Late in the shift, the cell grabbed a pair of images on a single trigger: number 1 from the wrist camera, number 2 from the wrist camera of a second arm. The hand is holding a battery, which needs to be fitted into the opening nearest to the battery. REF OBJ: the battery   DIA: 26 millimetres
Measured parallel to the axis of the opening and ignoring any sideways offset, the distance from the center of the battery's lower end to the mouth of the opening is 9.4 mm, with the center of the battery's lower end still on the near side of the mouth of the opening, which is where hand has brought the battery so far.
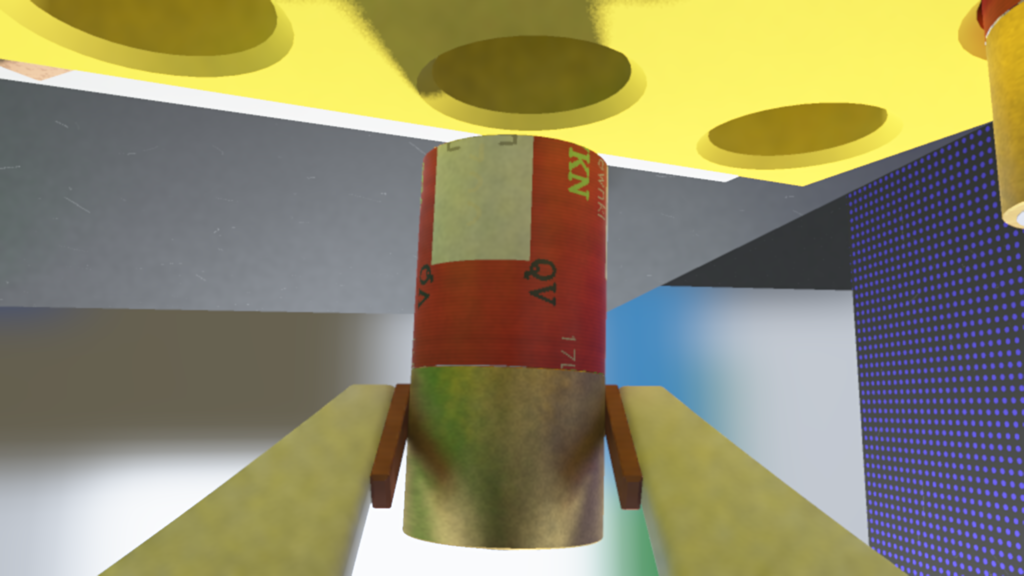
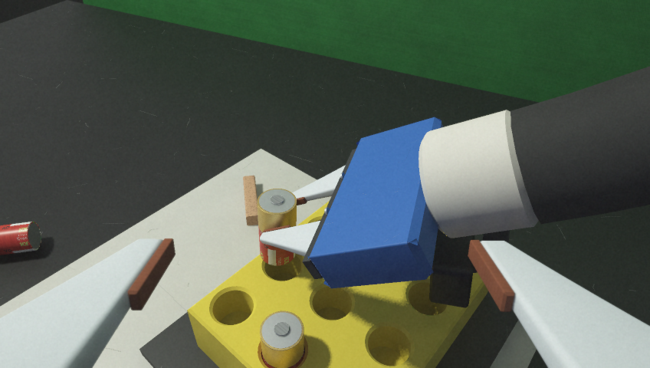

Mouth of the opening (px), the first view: (531, 90)
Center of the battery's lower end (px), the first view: (515, 166)
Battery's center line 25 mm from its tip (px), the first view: (509, 342)
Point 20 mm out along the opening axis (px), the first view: (531, 232)
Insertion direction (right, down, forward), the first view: [0.00, -0.99, 0.15]
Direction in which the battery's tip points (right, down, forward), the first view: [0.03, -0.98, 0.17]
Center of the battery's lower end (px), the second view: (277, 252)
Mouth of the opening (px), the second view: (283, 264)
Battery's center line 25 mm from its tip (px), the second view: (277, 227)
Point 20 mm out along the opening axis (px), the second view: (282, 246)
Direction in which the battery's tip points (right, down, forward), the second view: [-0.06, 0.77, 0.63]
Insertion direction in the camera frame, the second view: [-0.03, 0.76, 0.65]
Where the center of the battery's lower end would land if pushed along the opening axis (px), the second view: (278, 260)
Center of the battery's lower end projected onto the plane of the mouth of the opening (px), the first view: (515, 102)
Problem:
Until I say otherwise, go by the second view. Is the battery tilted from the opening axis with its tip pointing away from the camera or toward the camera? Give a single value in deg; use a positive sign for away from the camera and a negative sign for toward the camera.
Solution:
-1
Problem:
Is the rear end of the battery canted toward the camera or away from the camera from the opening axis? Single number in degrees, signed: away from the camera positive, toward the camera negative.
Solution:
1
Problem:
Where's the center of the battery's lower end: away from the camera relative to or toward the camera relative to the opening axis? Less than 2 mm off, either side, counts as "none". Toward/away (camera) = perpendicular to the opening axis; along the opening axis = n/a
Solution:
Away
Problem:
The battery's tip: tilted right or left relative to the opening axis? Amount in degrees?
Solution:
2° left
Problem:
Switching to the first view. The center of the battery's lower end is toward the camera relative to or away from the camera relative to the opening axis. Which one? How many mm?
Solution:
4.4 mm away
